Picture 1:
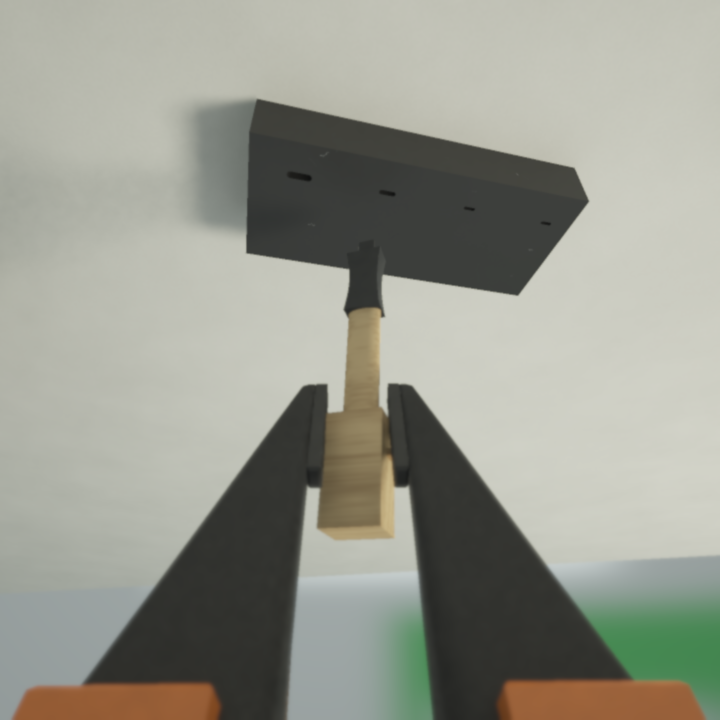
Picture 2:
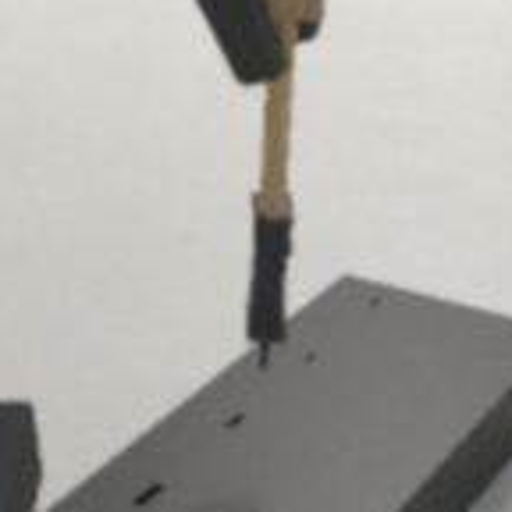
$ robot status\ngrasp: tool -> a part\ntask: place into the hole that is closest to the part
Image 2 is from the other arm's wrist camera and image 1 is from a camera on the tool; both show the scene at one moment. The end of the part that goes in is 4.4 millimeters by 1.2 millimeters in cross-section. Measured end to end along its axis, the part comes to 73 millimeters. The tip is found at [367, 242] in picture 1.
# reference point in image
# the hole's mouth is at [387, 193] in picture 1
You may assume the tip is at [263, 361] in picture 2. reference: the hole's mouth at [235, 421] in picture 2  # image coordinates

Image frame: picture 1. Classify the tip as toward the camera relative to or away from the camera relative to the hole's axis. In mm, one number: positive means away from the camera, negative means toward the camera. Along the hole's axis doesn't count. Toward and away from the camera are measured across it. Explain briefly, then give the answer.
Picture 1: tip at [367, 242], hole at [387, 193]
Picture 2: tip at [263, 361], hole at [235, 421]
Let g be the gap along the axis, d the offset away from picture 1's camera, and s the offset to the right in picture 1
s ≈ -5.9 mm
In picture 1 it looks 11.6 mm out along the axis: 0.6 g + 0.8 d + 0.03 s = 11.6
In picture 2 it looks 8.3 mm out along the axis: 0.87 g - 0.1 d + 0.48 s = 8.3
Solving: g = 13.3 mm, d = 4.7 mm
Final answer: 4.7

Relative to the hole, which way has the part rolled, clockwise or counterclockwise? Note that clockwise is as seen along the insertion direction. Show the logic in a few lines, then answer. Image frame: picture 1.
Across its tip, its midline runs from [359, 244] to [375, 240]
Matched to the hole, that would run from [358, 240] to [375, 243]
So it's rolled about 30° counterclockwise
Final answer: counterclockwise

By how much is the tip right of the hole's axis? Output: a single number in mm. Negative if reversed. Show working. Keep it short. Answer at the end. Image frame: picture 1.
Tip at [367, 242], hole at [387, 193]
Gap along the axis ≈ 13.3 mm
Pushed straight in, it lands at [366, 209]
Its miss has a component of 21.6 px left
Scale that way ≈ 3.67 px/mm
Offset = 21.6 / 3.67 = 5.9 mm
Final answer: -5.9

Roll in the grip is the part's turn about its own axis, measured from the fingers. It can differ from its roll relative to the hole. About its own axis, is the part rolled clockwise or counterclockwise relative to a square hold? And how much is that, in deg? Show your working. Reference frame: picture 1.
Across its tip, its midline runs from [359, 244] to [375, 240]
Square in the fingers, that would run from [358, 242] to [375, 242]
So it's rolled about 18° counterclockwise
Final answer: 18° counterclockwise

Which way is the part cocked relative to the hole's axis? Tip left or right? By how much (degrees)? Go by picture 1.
2° right

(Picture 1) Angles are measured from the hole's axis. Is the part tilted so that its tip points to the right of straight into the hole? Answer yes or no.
yes

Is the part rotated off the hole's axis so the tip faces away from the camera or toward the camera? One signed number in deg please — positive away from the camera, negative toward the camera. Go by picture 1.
-1
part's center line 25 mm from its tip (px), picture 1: [364, 317]
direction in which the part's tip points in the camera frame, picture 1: [0.03, -0.84, 0.54]
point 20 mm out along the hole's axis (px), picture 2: [240, 295]
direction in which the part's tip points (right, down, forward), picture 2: [-0.08, 0.88, 0.47]
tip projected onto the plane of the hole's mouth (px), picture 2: [259, 445]
